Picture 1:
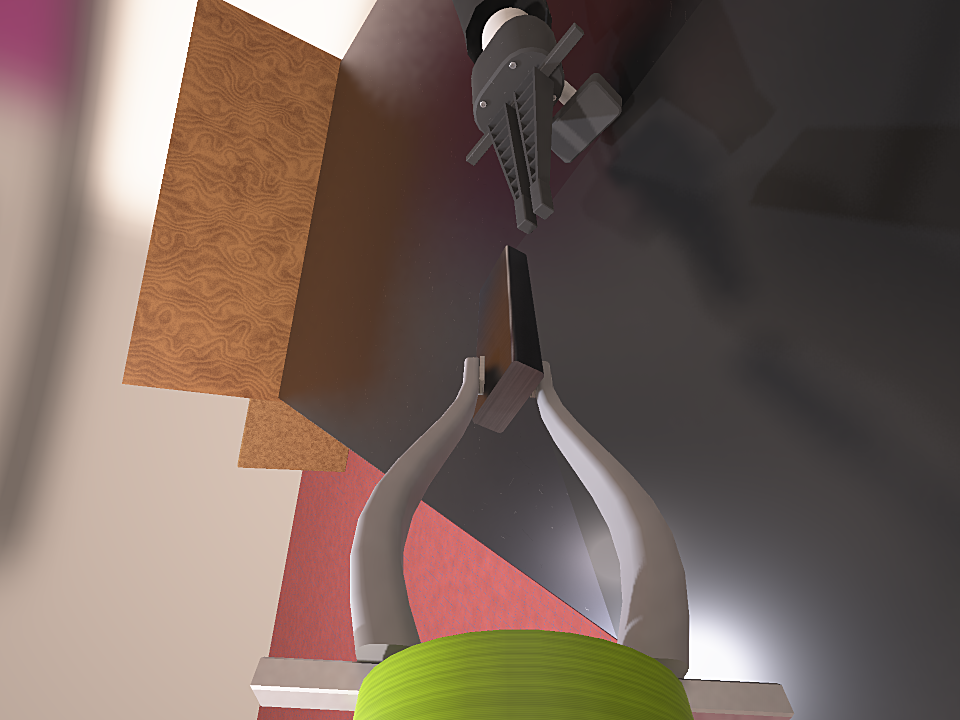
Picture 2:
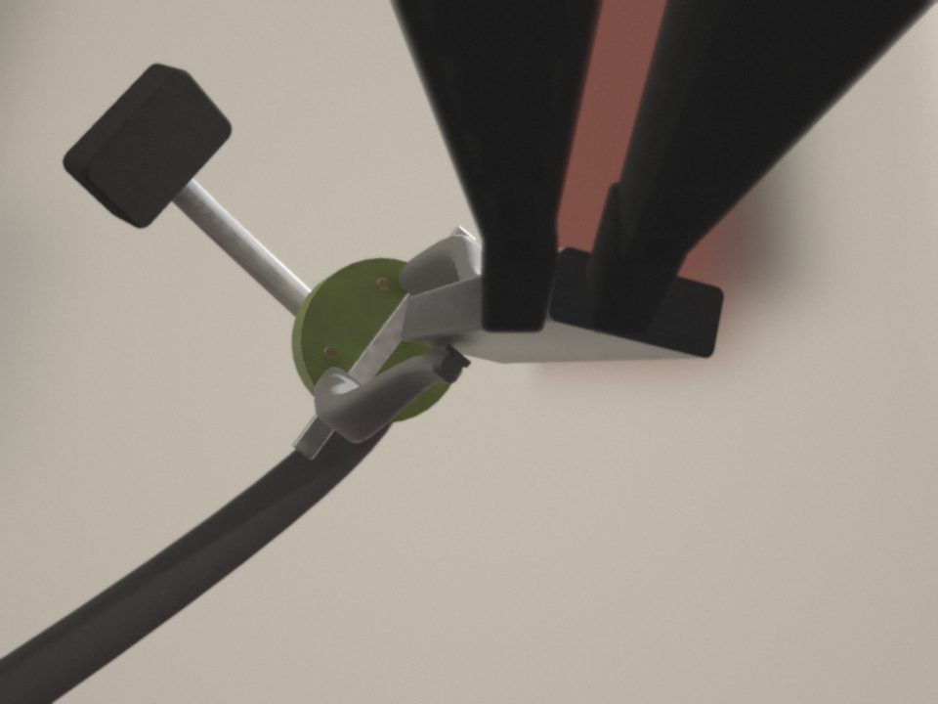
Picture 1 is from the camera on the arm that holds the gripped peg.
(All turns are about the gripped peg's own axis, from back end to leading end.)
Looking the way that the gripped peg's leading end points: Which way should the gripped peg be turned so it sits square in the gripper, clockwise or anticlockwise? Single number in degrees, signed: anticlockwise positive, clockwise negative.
+25
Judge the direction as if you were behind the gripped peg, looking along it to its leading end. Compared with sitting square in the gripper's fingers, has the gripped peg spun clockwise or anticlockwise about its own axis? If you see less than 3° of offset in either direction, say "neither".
clockwise
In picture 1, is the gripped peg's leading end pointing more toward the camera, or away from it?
away
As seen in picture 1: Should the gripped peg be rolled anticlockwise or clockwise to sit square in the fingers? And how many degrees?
anticlockwise, 25°
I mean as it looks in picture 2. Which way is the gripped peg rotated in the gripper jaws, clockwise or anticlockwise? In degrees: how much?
anticlockwise, 25°
